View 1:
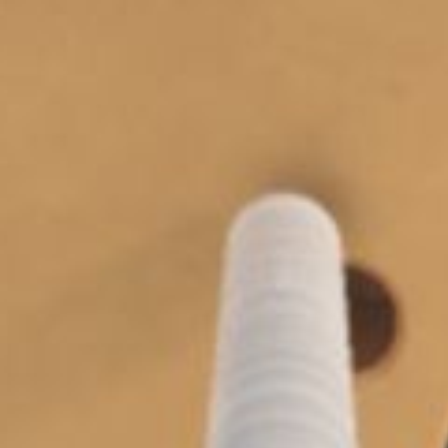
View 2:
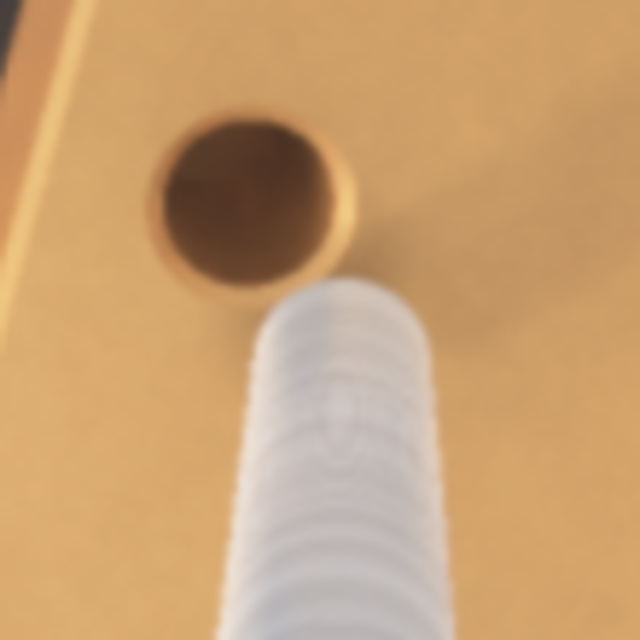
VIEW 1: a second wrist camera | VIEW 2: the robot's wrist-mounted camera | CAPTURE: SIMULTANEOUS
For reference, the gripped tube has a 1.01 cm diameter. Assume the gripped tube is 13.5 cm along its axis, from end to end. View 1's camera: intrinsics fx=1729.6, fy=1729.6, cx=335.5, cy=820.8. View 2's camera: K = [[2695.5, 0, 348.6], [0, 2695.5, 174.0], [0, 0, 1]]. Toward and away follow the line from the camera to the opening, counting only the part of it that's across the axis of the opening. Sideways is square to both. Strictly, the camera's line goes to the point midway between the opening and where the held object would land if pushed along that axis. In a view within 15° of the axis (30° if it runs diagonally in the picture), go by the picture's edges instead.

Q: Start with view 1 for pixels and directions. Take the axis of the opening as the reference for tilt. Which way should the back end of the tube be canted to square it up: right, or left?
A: It should be canted left.

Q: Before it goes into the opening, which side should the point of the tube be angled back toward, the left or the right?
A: It should be angled back toward the right.

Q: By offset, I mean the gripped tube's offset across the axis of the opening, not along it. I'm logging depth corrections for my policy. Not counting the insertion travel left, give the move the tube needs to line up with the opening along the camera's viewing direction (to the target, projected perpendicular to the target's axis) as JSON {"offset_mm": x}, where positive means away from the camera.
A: {"offset_mm": 5.1}

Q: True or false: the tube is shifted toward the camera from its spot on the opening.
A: True

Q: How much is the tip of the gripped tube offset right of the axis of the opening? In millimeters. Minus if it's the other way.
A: -7.7

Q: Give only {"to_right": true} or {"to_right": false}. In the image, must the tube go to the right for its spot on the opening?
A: {"to_right": true}
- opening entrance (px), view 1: [341, 324]
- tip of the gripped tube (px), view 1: [283, 251]
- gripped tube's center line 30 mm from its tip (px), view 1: [282, 373]
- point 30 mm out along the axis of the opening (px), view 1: [292, 437]
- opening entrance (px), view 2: [251, 208]
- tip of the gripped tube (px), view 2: [342, 362]
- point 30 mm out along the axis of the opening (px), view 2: [324, 370]
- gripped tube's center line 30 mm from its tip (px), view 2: [338, 546]
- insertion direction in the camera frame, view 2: [-0.15, -0.25, 0.96]
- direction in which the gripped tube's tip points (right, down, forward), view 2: [0.00, -0.22, 0.98]
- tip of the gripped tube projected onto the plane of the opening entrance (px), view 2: [328, 333]
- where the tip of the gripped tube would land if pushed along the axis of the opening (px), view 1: [293, 235]

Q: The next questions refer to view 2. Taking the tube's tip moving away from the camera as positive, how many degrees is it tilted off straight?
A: 5°

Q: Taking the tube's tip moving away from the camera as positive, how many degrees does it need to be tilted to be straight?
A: -5°
